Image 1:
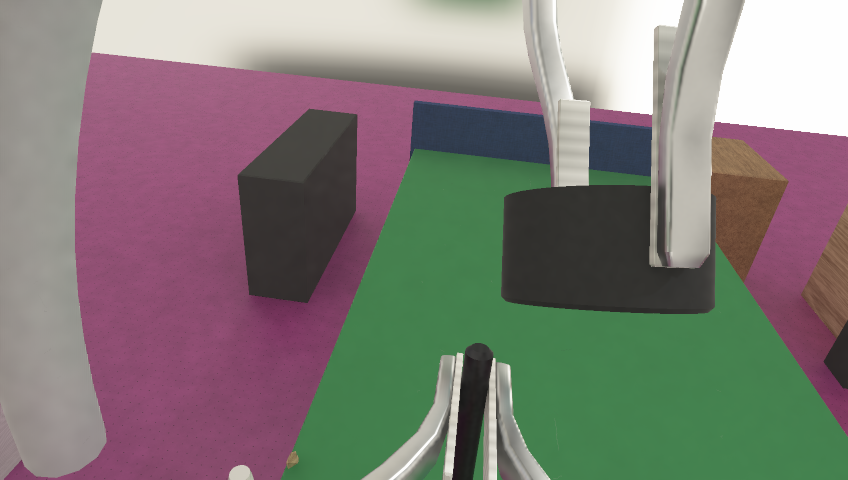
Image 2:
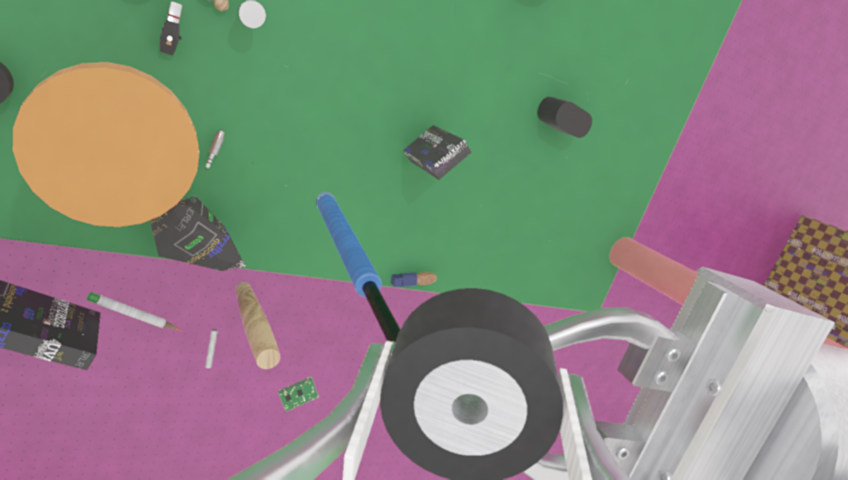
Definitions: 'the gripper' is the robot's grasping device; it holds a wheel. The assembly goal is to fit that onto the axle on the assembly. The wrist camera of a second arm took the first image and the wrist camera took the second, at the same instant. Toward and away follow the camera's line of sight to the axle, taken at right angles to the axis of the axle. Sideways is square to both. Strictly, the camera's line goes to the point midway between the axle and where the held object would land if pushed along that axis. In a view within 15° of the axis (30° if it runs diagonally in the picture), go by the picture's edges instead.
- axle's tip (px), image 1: (480, 347)
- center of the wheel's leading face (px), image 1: (601, 305)
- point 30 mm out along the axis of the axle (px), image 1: (504, 193)
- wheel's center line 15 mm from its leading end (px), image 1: (603, 219)
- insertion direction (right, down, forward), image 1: [-0.09, 0.92, 0.37]
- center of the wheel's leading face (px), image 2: (473, 358)
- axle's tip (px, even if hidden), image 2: (426, 399)
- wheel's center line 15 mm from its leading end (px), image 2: (470, 398)
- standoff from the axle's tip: 1.21 cm
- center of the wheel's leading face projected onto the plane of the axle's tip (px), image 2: (453, 331)
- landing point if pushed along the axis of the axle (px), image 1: (587, 363)
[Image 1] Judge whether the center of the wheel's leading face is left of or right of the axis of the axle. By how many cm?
right, 1.94 cm
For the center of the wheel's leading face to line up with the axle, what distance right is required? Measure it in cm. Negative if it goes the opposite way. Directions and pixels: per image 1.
-1.94
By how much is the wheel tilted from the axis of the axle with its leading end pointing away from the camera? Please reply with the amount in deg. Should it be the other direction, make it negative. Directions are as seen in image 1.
-23
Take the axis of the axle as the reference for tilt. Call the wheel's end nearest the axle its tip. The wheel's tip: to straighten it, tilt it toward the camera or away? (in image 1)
Away, by 23°.
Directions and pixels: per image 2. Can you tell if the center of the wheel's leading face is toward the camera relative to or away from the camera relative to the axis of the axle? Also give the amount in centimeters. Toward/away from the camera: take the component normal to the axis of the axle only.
toward, 1.36 cm
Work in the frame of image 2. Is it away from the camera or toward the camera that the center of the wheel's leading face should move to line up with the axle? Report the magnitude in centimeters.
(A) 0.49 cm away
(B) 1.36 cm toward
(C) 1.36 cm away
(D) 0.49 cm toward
C
